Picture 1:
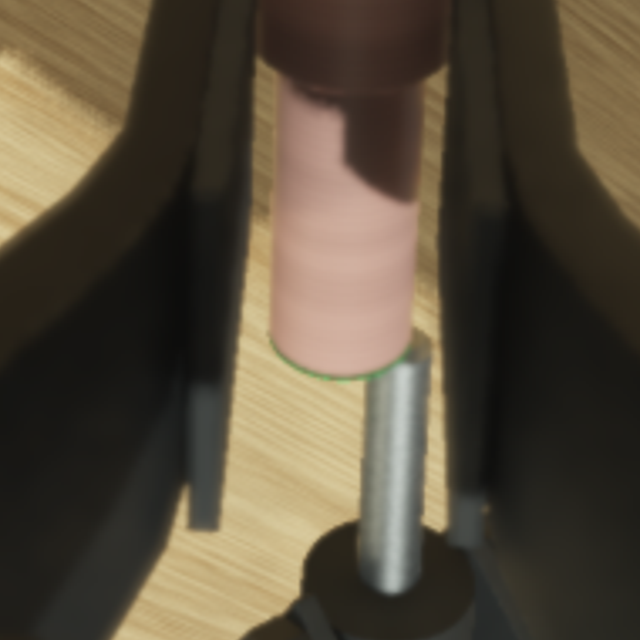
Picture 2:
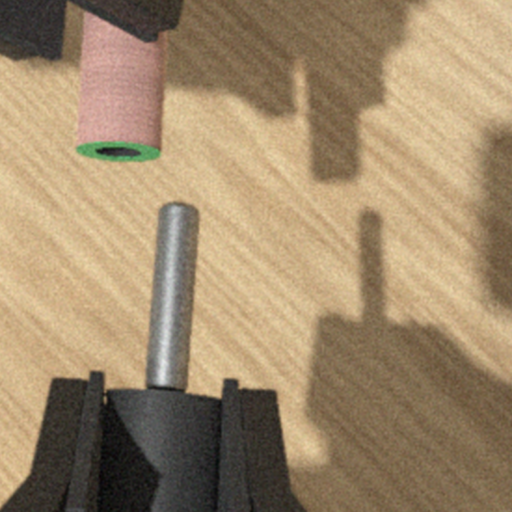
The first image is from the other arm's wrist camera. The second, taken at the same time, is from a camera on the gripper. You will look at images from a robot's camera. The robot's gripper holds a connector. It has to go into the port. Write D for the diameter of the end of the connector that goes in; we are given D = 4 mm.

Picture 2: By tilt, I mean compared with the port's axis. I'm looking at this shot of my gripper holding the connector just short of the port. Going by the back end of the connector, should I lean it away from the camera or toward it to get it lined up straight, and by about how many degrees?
Away from the camera, 2°
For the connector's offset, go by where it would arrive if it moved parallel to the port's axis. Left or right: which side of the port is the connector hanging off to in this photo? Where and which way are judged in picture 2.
right
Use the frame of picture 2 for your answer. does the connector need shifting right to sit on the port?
no
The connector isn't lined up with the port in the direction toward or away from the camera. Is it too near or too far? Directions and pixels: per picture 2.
Too far
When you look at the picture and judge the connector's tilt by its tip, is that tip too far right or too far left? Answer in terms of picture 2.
The tip is too far right.
